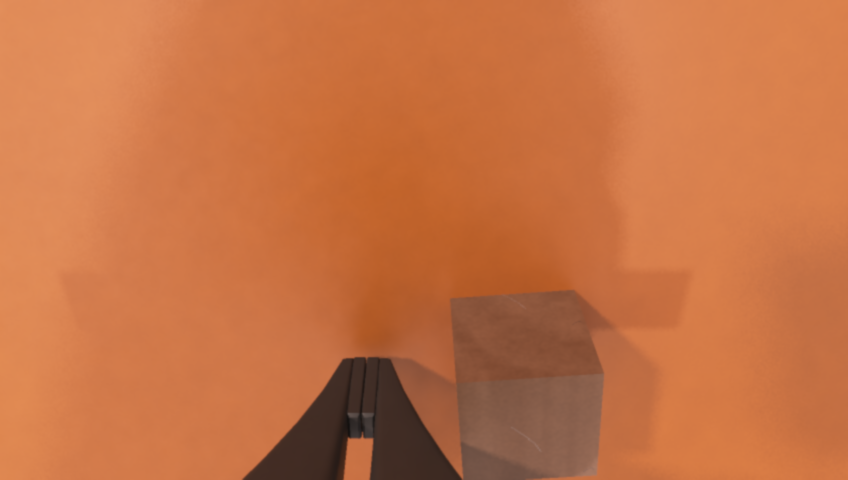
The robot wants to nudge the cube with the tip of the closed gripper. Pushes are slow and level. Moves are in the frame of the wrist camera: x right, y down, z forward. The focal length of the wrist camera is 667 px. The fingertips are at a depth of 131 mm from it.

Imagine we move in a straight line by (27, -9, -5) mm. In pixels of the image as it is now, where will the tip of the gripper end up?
(506, 326)

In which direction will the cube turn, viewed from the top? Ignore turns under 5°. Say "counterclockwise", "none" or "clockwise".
clockwise
